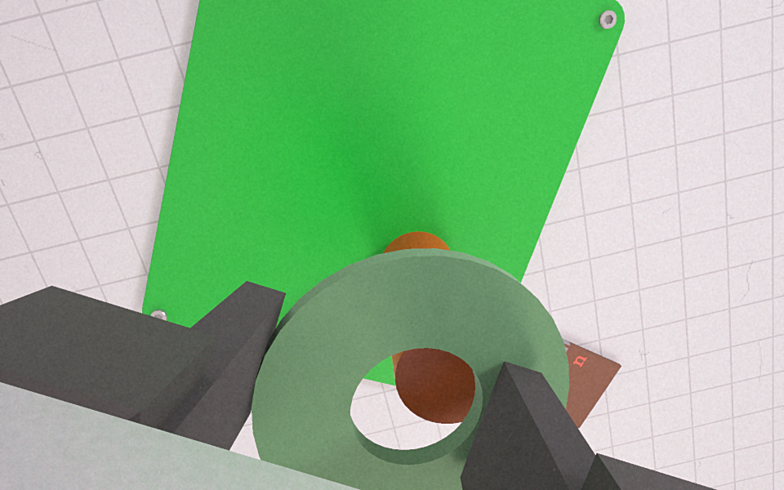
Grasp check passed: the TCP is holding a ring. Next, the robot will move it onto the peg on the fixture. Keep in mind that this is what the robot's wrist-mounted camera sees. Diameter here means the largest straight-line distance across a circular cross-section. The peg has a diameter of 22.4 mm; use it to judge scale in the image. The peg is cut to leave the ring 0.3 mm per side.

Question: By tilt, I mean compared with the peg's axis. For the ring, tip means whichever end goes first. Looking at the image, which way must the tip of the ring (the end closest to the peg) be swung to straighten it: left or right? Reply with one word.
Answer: right

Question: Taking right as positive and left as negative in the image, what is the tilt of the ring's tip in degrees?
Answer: -6°

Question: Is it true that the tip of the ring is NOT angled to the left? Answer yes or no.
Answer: no

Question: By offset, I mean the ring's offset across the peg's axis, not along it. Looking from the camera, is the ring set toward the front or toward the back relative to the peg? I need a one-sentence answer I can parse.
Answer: It is set toward the front.

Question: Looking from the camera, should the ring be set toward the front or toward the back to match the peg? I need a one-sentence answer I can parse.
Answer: It should be set toward the back.

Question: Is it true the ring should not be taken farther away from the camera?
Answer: No

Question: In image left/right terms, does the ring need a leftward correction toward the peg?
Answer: No
